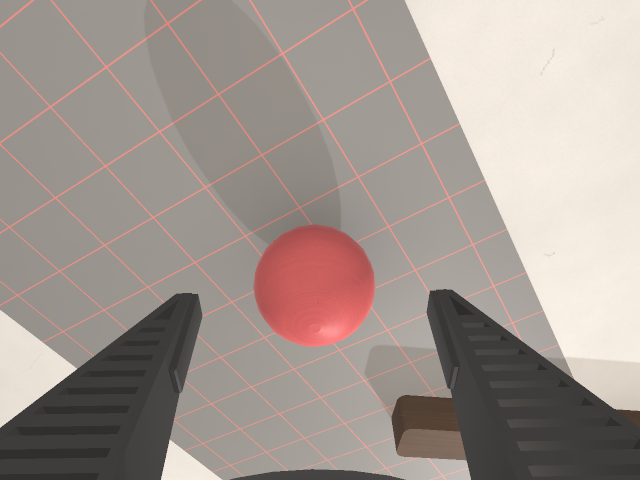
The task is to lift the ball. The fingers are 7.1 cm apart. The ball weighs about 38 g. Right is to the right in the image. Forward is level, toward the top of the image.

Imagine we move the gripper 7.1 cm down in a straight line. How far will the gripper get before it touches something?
About 6.5 cm
